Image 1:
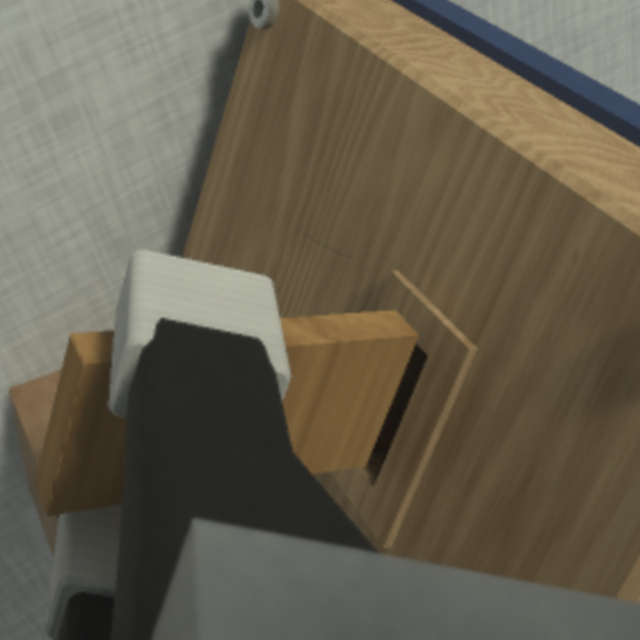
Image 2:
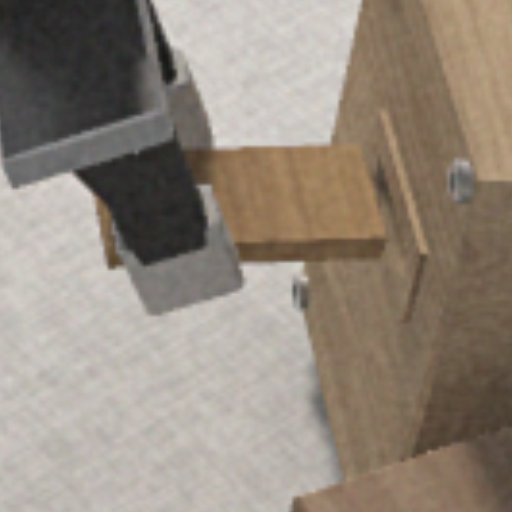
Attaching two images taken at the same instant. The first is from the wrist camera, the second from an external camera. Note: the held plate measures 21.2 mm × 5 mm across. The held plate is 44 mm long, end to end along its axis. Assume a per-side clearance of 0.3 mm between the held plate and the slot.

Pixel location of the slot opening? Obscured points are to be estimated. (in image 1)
(387, 408)
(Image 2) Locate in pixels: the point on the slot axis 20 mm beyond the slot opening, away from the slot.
(268, 219)
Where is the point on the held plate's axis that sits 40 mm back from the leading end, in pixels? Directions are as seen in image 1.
(95, 422)
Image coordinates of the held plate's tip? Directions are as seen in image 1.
(381, 388)
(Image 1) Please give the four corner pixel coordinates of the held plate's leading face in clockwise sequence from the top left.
(396, 310), (420, 335), (367, 465), (346, 437)
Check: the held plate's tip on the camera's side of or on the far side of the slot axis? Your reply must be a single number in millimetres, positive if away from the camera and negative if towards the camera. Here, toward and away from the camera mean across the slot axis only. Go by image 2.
+3
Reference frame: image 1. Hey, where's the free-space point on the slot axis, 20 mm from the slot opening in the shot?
(258, 424)
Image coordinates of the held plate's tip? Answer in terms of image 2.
(371, 200)
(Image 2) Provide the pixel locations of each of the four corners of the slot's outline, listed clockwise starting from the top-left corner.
(380, 155), (407, 252), (401, 277), (374, 180)
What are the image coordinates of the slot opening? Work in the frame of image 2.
(390, 216)
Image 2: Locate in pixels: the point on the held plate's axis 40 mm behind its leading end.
(127, 208)
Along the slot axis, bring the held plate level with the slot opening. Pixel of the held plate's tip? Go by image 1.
(396, 387)
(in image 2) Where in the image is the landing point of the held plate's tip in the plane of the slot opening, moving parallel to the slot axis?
(386, 200)
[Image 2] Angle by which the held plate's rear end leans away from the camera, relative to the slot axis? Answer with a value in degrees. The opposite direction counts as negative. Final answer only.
0
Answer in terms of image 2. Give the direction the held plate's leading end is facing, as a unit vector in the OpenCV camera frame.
[0.99, -0.04, 0.11]
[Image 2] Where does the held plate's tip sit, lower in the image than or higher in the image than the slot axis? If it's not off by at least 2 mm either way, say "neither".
Higher
